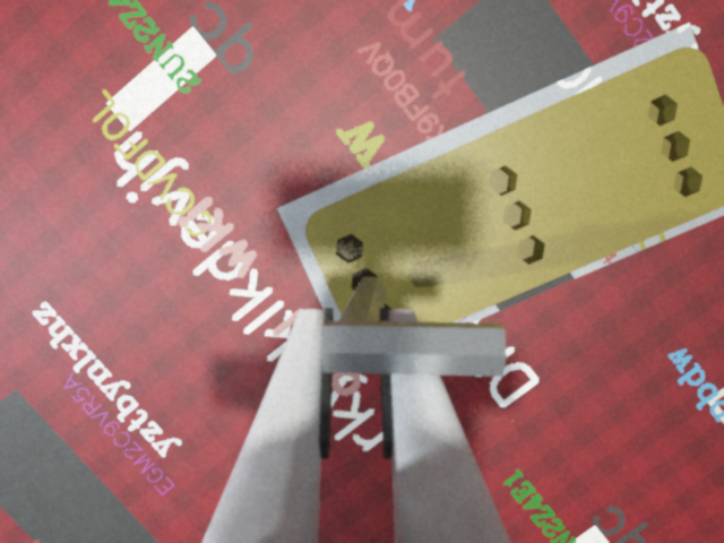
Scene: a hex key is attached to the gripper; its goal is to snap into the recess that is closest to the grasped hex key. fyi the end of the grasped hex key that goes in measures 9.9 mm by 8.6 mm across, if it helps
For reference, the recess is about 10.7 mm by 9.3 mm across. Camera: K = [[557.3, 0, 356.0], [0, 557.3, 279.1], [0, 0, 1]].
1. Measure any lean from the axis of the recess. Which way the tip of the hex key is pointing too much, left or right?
It points too much to the right.
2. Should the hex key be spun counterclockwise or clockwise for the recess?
Counterclockwise
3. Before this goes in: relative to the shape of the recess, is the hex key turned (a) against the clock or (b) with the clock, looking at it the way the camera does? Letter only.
b
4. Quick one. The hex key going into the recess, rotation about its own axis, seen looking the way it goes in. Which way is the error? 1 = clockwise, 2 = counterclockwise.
1
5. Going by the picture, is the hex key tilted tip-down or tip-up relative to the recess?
tip-down
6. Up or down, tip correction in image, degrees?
Up 1.7°
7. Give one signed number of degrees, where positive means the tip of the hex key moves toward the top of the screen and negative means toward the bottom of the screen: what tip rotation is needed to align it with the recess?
1.7
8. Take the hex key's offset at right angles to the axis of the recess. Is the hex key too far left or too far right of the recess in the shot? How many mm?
Right, 2 mm
